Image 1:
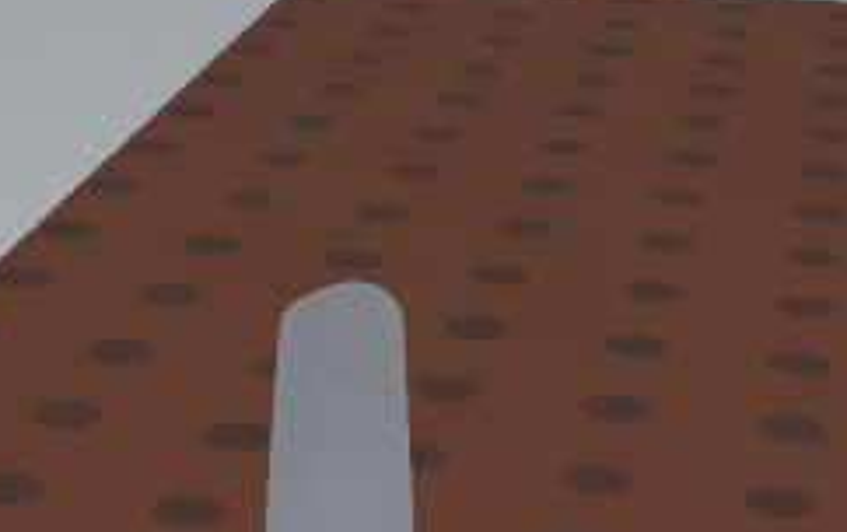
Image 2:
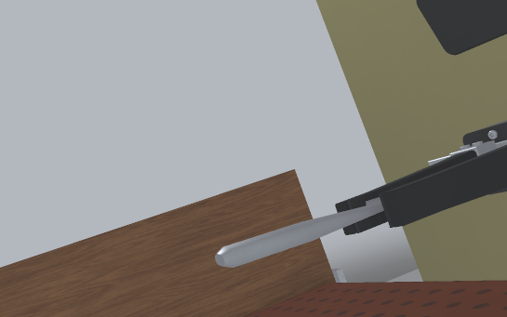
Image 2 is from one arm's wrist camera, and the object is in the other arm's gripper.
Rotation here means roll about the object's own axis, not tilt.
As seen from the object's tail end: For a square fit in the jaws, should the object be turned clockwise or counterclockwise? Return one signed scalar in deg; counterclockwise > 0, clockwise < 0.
-17
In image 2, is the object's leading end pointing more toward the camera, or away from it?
toward
